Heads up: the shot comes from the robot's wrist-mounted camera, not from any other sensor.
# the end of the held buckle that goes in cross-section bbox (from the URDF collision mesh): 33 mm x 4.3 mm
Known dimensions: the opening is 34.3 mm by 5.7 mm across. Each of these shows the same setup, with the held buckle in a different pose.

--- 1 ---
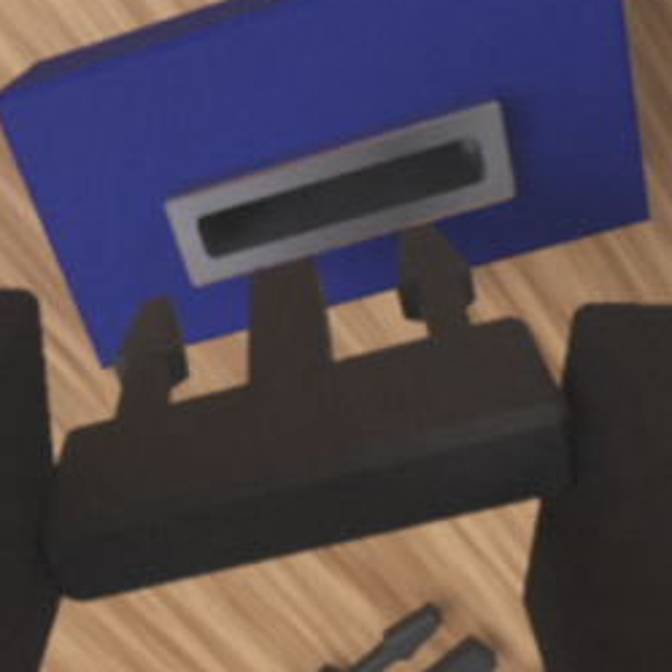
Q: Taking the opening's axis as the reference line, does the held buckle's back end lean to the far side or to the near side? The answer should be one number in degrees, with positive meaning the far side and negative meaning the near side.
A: +3
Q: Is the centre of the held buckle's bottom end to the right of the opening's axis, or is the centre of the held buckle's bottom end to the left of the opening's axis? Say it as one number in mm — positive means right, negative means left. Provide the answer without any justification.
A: -6.1
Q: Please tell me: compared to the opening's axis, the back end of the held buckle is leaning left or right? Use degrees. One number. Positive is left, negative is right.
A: -1
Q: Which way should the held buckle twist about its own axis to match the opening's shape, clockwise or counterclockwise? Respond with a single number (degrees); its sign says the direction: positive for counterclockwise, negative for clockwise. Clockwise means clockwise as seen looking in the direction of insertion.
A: +1
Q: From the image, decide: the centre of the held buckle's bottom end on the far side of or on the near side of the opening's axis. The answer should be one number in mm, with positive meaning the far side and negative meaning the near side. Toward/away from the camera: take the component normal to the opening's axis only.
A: +0.8
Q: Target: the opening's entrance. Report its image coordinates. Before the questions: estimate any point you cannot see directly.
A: [338, 199]

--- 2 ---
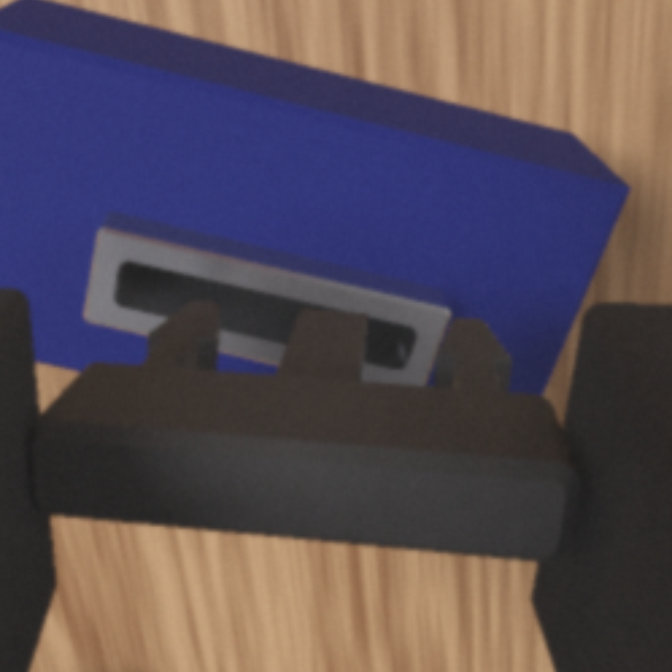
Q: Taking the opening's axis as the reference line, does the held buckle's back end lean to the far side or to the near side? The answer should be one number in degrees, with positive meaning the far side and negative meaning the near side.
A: -7
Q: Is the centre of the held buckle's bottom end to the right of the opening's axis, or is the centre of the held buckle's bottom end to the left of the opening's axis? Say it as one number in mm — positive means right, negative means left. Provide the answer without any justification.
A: +7.1
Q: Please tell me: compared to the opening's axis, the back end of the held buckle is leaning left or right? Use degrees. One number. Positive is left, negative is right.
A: +7
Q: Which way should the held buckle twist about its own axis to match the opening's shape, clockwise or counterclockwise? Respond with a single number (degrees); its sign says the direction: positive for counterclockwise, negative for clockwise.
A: -12
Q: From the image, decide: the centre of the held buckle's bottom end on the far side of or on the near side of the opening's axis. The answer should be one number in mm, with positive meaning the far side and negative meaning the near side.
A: -3.2
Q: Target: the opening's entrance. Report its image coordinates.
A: [265, 316]

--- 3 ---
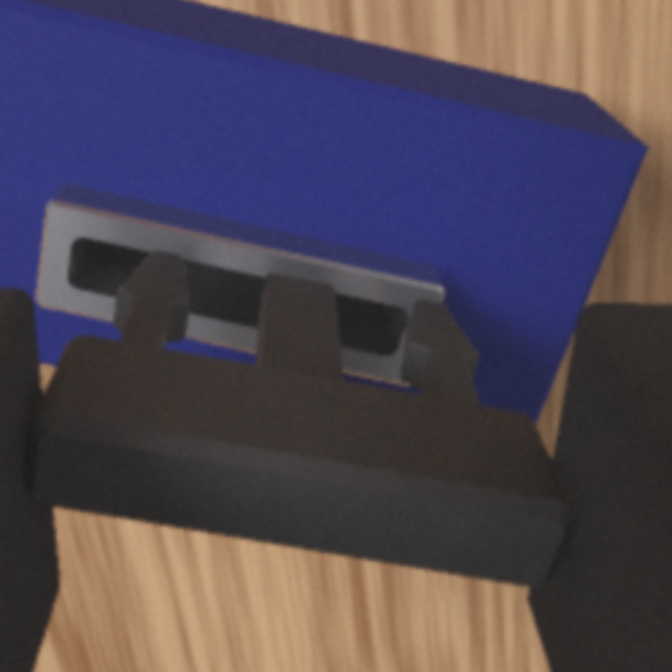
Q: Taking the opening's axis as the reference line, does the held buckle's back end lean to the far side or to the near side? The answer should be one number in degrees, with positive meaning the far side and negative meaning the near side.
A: 0
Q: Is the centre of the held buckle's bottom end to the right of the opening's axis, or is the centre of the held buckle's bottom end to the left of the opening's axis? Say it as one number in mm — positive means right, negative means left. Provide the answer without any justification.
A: +5.8
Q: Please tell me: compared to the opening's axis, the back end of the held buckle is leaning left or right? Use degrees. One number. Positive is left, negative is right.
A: -1
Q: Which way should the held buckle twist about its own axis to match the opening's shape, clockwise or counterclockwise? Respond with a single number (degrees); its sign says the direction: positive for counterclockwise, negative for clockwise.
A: -2
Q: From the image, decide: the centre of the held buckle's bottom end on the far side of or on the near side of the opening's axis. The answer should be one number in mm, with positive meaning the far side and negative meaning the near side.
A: -1.2
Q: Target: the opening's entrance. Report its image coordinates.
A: [237, 298]

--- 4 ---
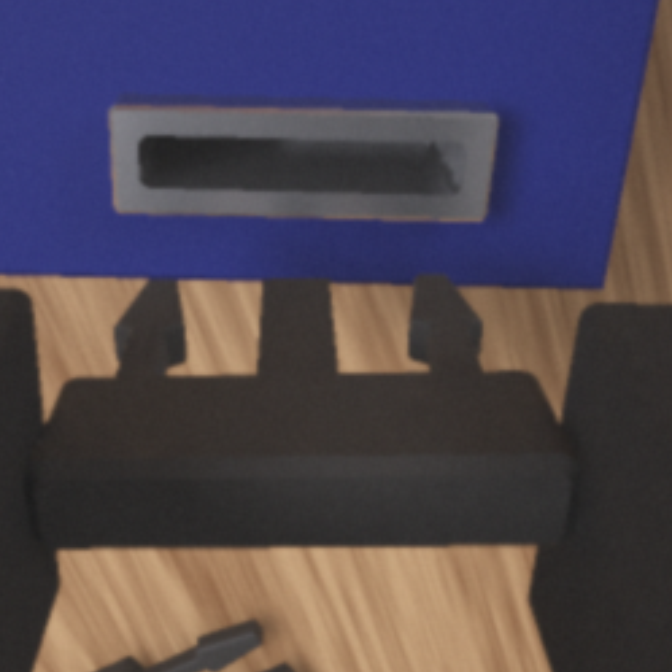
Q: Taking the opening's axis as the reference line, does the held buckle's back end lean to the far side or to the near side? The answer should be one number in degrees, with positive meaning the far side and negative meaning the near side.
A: 0
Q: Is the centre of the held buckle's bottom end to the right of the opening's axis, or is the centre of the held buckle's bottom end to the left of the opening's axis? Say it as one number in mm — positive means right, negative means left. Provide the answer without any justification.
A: -0.9
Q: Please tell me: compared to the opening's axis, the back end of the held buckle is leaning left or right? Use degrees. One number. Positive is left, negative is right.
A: 0
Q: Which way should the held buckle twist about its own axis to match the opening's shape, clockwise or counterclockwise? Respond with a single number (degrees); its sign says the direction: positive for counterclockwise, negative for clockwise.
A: -3
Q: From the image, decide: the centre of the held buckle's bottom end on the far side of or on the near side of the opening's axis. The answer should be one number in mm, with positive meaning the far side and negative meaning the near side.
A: +9.8
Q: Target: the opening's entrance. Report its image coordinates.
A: [301, 165]

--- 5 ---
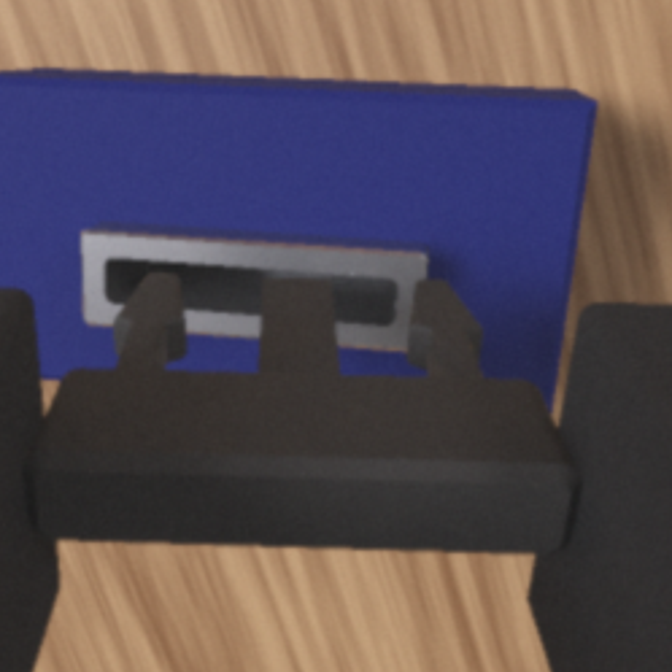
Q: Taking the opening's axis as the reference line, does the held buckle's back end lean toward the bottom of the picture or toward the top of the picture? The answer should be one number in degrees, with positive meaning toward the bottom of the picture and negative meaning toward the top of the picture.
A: +8
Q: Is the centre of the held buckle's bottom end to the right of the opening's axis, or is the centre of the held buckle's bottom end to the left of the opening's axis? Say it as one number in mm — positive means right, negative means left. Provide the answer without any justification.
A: +8.0
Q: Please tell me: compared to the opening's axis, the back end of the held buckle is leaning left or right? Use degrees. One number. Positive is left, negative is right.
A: -9
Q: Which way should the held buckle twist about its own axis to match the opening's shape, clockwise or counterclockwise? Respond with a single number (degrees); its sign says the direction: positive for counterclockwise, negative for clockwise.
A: 0
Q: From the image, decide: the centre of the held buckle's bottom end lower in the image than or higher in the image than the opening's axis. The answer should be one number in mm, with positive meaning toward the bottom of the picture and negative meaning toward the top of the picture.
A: -3.2
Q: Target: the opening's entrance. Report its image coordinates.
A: [246, 291]
